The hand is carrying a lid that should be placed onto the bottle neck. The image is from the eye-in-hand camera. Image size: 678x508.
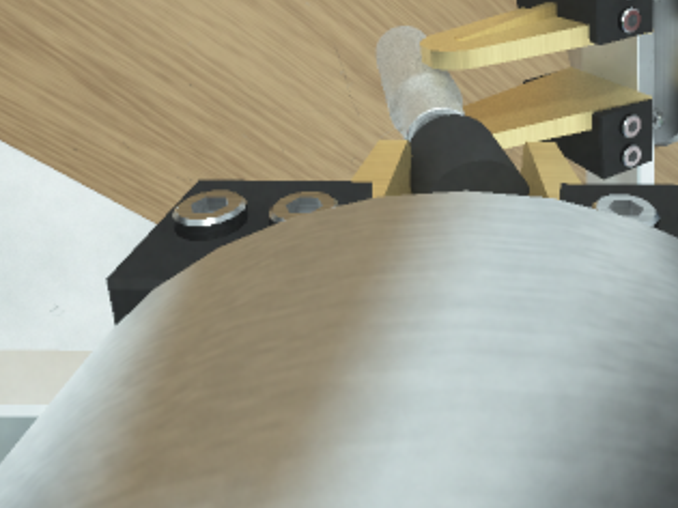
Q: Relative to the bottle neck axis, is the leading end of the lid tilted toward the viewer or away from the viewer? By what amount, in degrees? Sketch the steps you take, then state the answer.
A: If it were straight, the lid would be seen about 27° from end-on
It's seen about 25° from end-on
Its rear end leans 27 - 25 = 2° toward the viewer, so its leading end points away from the viewer
Answer: 2 deg away
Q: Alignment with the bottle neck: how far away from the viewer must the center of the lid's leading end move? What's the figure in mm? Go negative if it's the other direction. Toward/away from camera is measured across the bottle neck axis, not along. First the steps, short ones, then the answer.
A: Leading end at (451, 158), bottle neck at (440, 140)
Gap along the axis ≈ 12.3 mm
Pushed straight on, it lands at (440, 131)
Its miss has a component of 7.7 px toward the viewer
Scale that way ≈ 4.71 px/mm
Offset = 7.7 / 4.71 = 1.6 mm
Answer: 1.6
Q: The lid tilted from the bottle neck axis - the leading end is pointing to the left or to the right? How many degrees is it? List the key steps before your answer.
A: Leading end at (451, 158)
10 mm back along its center line: (463, 182)
If it were straight, that would be at (463, 185)
The difference has a component of 1.1 px to the right
At about 6.33 px/mm, that's 1.1 / 6.33 = 0.2 mm
Its rear end leans asin(0.2 / 10) = 1° that way, so its leading end points to the left
Answer: 1 deg left
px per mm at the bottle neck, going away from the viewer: 4.7
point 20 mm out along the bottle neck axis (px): (460, 187)
